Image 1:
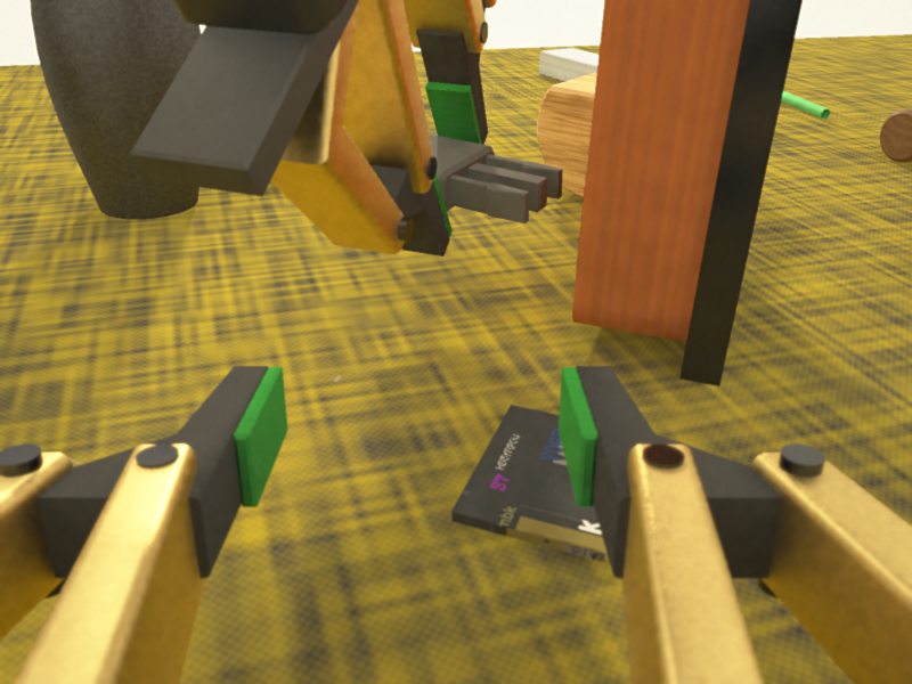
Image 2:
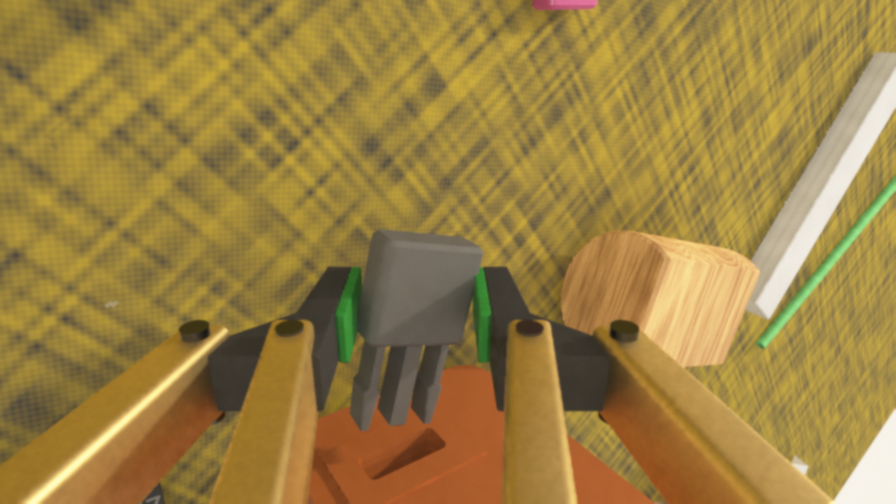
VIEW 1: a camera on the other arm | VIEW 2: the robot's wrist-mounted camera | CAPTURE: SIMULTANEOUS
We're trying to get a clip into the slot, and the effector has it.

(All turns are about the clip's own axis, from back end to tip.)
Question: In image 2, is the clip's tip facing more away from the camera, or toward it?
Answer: Away
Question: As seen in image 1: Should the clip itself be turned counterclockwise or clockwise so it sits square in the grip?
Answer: Counterclockwise
